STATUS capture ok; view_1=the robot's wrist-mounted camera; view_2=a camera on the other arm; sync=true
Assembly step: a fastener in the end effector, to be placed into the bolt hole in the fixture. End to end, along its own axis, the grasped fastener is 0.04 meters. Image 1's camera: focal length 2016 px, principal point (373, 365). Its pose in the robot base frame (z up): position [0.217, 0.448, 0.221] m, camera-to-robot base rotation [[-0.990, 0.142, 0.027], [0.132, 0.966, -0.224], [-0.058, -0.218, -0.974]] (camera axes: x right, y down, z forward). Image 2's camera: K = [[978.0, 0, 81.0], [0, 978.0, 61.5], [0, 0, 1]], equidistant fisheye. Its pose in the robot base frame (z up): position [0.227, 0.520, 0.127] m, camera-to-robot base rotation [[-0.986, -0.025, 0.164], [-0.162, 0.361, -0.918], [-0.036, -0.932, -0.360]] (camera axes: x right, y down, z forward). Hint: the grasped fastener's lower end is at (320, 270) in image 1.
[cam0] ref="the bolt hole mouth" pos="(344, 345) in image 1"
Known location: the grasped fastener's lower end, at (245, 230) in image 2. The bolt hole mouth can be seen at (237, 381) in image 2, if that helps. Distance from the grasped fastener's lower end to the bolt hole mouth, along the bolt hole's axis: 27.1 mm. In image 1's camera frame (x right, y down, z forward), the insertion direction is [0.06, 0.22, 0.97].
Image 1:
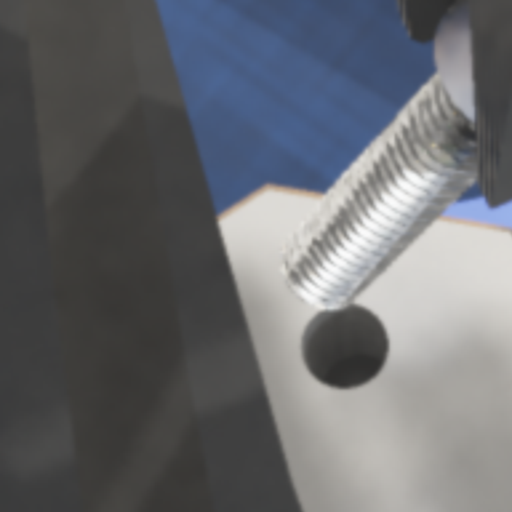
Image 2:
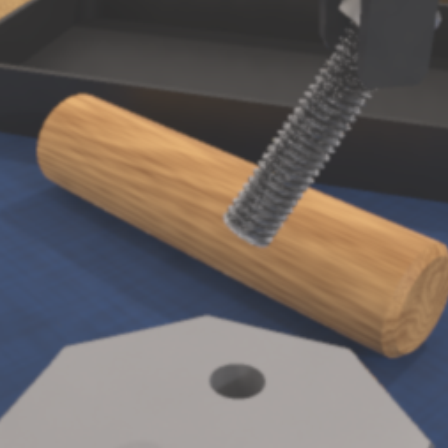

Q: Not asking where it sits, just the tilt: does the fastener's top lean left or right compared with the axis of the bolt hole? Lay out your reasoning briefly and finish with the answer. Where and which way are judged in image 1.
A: Tip at (320, 270)
20 mm back along its center line: (427, 157)
If it were straight, that would be at (298, 200)
The difference has a component of 127.1 px right
At about 13.09 px/mm, that's 127.1 / 13.09 = 9.7 mm
Its top leans asin(9.7 / 20) = 29° that way, so its tip points left
Final answer: right
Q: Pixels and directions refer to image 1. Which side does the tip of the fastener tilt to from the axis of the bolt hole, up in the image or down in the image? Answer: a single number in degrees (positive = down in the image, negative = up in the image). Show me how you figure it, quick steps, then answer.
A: Tip at (320, 270)
20 mm back along its center line: (427, 157)
If it were straight, that would be at (298, 200)
The difference has a component of 52.7 px up in the image
At about 12.53 px/mm, that's 52.7 / 12.53 = 4.2 mm
Its top leans asin(4.2 / 20) = 12° that way, so its tip points down in the image
Final answer: +12
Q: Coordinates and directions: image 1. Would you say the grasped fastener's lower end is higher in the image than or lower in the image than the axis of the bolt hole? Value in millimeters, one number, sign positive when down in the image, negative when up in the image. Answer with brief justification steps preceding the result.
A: Tip at (320, 270), bolt hole at (344, 345)
Gap along the axis ≈ 27.1 mm
Pushed straight in, it lands at (343, 342)
Its miss has a component of 3.1 px up in the image
Scale that way ≈ 9.92 px/mm
Offset = 3.1 / 9.92 = 0.3 mm
Final answer: -0.3
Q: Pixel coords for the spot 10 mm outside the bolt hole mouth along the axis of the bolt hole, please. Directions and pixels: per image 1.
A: (337, 321)
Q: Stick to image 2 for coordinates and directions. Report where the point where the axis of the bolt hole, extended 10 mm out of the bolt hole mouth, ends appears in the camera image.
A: (240, 329)
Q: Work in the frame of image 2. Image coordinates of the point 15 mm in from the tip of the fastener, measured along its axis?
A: (304, 143)
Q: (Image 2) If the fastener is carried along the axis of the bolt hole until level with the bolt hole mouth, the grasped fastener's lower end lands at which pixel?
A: (236, 379)
